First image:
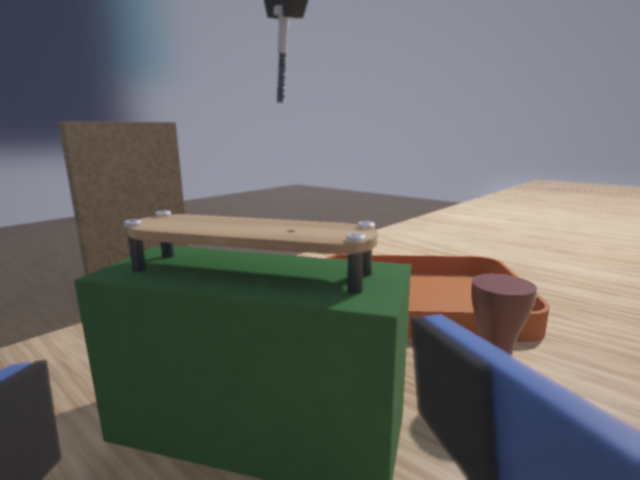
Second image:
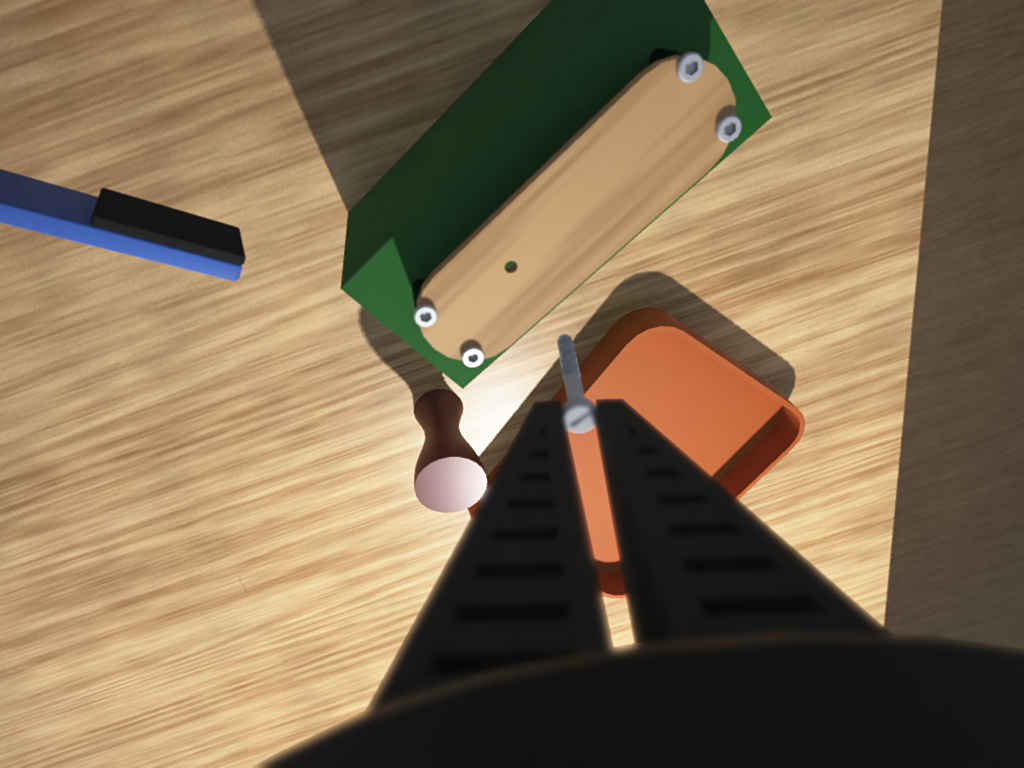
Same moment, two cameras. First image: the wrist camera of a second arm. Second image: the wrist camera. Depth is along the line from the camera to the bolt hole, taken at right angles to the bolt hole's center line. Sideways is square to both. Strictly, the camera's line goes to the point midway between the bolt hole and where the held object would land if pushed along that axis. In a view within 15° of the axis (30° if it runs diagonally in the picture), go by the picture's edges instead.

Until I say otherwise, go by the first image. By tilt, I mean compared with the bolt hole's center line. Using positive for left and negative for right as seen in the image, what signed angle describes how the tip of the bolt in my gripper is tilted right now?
4°
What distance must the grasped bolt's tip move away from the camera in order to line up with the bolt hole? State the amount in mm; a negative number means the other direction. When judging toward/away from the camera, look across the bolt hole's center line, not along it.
-2.1
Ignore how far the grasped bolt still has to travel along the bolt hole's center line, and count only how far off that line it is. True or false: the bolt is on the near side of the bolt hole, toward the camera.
False
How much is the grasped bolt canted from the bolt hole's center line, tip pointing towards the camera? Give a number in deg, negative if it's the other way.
-8
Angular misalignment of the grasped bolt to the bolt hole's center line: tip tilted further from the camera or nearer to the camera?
further
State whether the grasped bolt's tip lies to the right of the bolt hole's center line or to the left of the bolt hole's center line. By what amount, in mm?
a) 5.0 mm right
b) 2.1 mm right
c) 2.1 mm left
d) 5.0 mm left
c
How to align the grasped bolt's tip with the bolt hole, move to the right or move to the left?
right
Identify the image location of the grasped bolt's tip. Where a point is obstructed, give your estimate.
(280, 102)
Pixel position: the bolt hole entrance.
(290, 231)
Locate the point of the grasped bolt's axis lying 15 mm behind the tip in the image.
(282, 50)
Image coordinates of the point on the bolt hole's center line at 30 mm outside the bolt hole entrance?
(288, 139)
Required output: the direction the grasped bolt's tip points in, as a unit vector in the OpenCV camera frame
[-0.08, 0.91, 0.41]
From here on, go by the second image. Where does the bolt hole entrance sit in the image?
(511, 267)
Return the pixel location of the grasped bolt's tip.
(564, 340)
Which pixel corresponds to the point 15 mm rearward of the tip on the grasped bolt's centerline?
(572, 381)
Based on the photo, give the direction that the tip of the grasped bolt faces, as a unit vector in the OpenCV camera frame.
[0.00, -0.53, 0.85]
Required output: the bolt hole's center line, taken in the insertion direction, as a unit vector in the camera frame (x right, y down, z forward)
[-0.17, -0.53, 0.83]
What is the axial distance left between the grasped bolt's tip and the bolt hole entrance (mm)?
41.2
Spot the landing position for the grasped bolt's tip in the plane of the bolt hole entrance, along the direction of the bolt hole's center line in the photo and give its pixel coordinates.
(522, 262)
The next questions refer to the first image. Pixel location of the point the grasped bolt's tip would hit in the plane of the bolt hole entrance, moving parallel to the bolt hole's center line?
(284, 229)
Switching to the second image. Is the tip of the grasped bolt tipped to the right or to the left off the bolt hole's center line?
right
